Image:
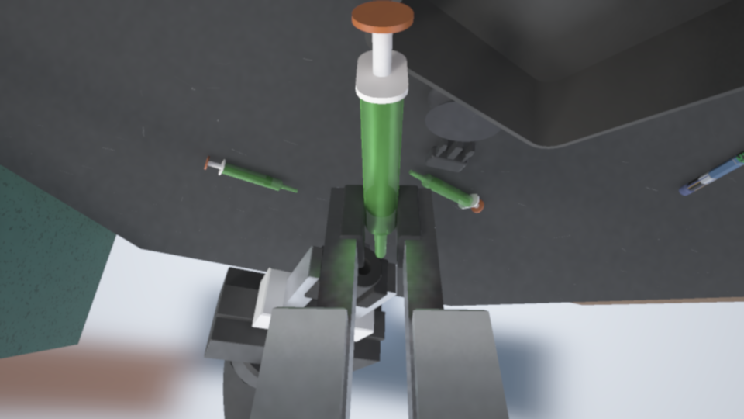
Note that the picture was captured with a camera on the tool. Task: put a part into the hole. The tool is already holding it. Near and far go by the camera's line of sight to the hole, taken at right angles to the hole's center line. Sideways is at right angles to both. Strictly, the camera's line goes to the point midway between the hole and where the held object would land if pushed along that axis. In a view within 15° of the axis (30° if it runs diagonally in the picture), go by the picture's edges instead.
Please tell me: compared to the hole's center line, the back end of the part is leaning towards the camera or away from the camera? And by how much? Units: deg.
Towards, 9 degrees
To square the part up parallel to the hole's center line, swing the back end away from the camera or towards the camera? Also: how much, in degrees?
Away, 9 degrees
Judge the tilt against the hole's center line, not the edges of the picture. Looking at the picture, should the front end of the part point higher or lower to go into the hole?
higher
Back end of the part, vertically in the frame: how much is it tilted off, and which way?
25°, up
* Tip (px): x=380, y=253
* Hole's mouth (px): x=362, y=265
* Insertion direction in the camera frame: [-0.41, 0.46, 0.79]
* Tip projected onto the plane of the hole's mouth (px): x=363, y=269
